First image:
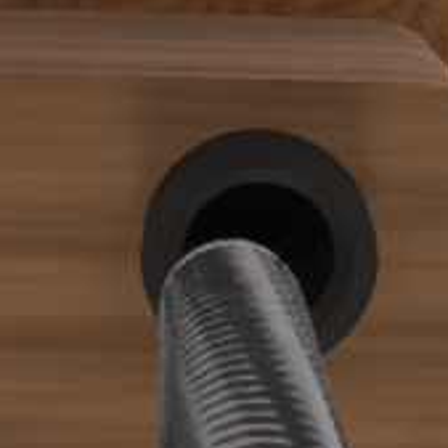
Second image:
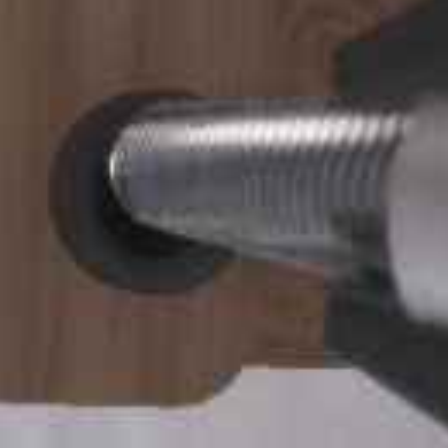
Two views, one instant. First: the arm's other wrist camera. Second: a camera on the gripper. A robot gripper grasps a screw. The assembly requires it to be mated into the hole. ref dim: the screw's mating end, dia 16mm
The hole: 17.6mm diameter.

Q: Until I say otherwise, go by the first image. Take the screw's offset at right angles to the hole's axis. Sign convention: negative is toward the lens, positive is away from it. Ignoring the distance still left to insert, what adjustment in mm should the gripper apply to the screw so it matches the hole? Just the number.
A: -2.6
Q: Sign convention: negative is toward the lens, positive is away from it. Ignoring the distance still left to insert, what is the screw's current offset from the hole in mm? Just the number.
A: 2.6
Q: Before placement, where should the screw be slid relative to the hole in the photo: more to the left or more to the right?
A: It should be slid more to the right.
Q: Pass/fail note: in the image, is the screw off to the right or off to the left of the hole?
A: Off to the left
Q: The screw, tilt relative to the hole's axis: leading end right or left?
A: left
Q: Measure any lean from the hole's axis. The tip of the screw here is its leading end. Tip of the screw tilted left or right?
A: Left
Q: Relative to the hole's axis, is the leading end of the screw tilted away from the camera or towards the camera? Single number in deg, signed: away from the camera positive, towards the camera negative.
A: 0
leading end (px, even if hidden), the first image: x=230, y=305
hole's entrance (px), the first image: x=259, y=261
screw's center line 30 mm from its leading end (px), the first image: x=246, y=413
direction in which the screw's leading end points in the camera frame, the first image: [-0.05, -0.23, 0.97]
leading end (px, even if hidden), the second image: x=166, y=166
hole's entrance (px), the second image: x=164, y=192
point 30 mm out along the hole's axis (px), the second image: x=265, y=199
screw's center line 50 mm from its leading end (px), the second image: x=371, y=189
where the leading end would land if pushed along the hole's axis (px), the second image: x=145, y=165
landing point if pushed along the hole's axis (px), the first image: x=229, y=284
